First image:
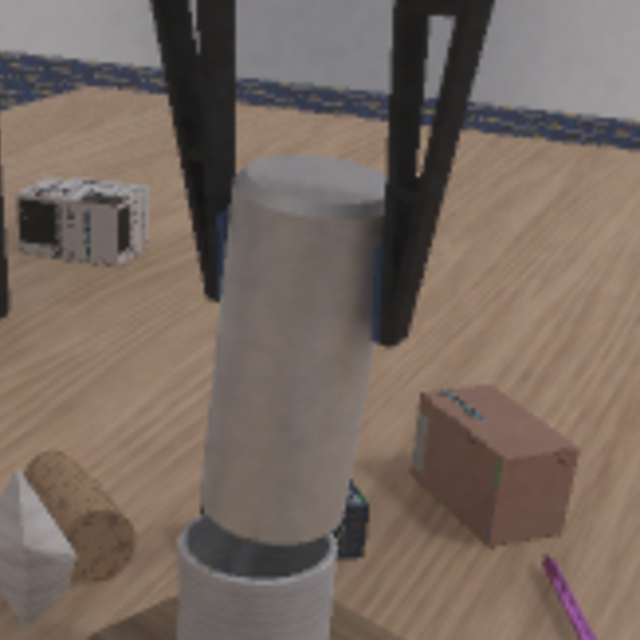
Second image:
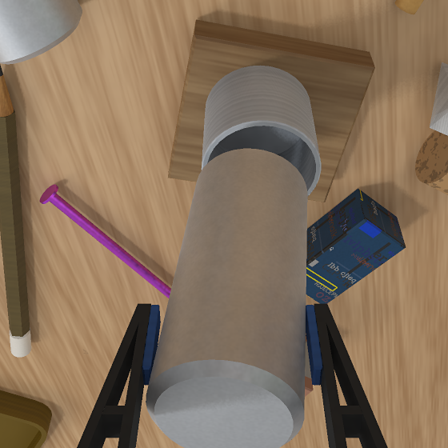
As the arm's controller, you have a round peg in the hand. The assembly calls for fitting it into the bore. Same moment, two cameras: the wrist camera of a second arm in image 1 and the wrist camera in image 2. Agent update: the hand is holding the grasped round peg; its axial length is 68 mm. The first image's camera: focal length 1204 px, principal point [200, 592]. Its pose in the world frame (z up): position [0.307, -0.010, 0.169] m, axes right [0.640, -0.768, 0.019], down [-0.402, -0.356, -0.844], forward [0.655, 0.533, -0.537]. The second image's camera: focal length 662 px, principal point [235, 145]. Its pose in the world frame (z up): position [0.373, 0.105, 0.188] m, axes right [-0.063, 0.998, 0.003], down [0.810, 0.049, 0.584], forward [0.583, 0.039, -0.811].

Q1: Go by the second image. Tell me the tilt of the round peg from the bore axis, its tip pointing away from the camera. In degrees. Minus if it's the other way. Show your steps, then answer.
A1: If it were straight, the round peg would be seen about 40° from end-on
It's seen about 39° from end-on
Its tail end leans 40 - 39 = 1° nearer to the camera, so its tip points further from the camera
Answer: 1

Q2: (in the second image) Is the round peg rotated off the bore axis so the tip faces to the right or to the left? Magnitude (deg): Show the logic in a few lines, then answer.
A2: Tip at [251, 189]
50 mm back along its center line: [233, 340]
If it were straight, that would be at [257, 343]
The difference has a component of 24.0 px to the left
At about 4.83 px/mm, that's 24.0 / 4.83 = 5.0 mm
Its tail end leans asin(5.0 / 50) = 6° that way, so its tip points to the right
Answer: 6 degrees right
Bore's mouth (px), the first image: [257, 540]
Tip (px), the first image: [270, 510]
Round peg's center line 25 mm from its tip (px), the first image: [286, 402]
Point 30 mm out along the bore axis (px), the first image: [264, 409]
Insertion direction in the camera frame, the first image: [-0.02, 0.84, 0.54]
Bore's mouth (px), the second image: [261, 171]
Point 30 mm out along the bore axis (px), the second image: [265, 247]
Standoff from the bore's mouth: 8.3 mm
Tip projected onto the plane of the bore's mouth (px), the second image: [251, 170]
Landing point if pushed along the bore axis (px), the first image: [268, 545]

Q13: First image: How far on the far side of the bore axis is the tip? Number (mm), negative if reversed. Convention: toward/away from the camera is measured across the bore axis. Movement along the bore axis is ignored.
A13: -1.6
